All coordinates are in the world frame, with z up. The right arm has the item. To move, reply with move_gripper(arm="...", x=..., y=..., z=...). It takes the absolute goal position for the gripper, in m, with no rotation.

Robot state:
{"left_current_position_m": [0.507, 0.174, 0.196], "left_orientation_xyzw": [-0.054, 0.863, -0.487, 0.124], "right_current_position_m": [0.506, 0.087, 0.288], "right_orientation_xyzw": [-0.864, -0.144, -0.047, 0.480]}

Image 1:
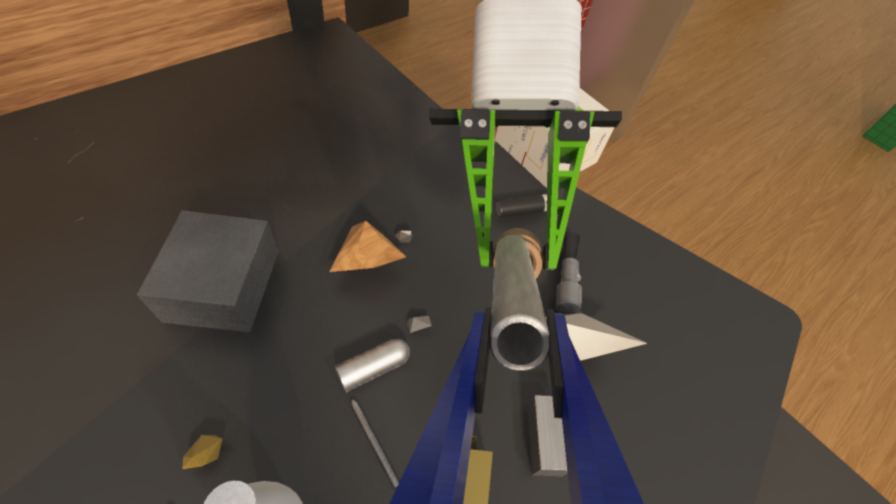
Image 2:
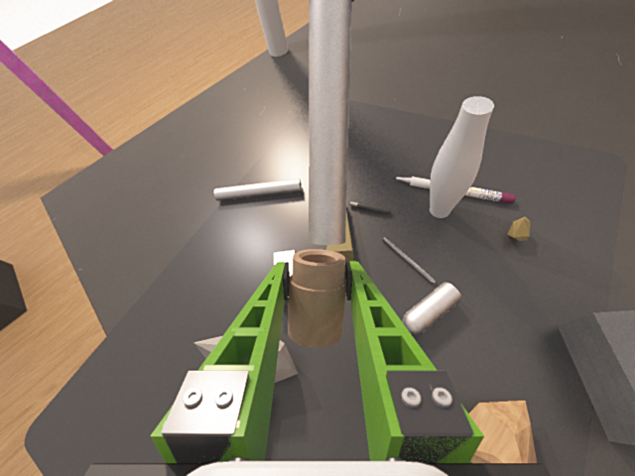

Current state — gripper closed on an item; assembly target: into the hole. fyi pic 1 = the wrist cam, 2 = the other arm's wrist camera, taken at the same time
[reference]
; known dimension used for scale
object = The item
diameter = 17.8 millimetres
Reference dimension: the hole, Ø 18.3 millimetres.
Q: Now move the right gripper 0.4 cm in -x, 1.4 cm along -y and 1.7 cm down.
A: move_gripper(arm="right", x=0.502, y=0.073, z=0.271)
